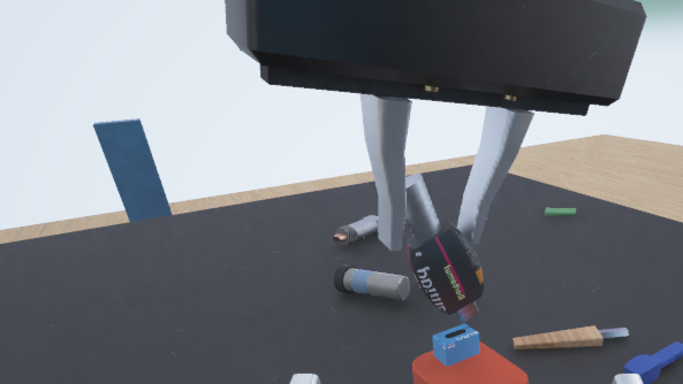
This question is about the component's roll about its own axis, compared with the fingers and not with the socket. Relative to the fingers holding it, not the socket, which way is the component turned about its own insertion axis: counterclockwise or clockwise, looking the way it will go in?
Clockwise
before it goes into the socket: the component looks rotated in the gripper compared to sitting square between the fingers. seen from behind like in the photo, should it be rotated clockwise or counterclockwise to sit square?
counterclockwise
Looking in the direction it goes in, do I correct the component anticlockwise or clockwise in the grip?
anticlockwise
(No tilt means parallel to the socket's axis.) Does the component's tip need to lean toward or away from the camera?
It needs to lean toward the camera.
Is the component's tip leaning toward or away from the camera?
It's leaning away from the camera.
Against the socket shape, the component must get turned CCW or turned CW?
CCW
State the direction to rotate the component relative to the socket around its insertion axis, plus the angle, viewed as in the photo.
counterclockwise, 13°
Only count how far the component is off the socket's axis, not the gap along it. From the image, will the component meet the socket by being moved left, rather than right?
Yes
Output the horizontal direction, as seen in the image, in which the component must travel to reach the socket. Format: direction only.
left
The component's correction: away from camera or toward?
Toward the camera.
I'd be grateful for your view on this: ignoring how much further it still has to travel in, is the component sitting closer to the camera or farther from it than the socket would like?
farther
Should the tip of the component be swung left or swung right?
It should be swung left.
